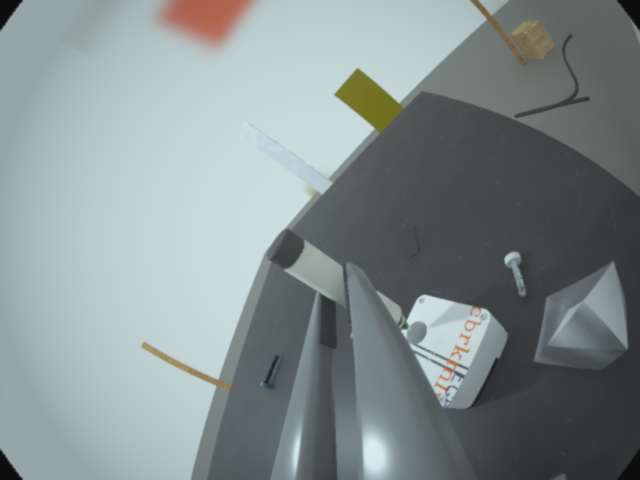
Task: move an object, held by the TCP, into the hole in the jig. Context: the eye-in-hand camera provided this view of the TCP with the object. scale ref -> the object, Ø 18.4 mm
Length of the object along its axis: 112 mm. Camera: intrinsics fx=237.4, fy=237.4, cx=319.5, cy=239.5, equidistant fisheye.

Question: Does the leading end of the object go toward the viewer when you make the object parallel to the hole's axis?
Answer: Yes

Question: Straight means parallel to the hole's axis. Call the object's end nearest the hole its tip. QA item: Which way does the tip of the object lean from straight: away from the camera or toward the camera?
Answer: The tip leans 2° away from the camera.

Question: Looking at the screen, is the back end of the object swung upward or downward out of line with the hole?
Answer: upward

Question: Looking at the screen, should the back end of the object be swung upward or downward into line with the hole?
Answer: downward

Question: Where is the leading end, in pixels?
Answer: (410, 329)

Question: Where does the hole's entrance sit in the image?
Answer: (416, 332)

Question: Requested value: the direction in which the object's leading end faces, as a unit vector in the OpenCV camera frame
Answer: [0.76, 0.55, 0.34]

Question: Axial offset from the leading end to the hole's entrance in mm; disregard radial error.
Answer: 10 mm

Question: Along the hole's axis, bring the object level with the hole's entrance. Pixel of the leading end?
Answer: (417, 333)
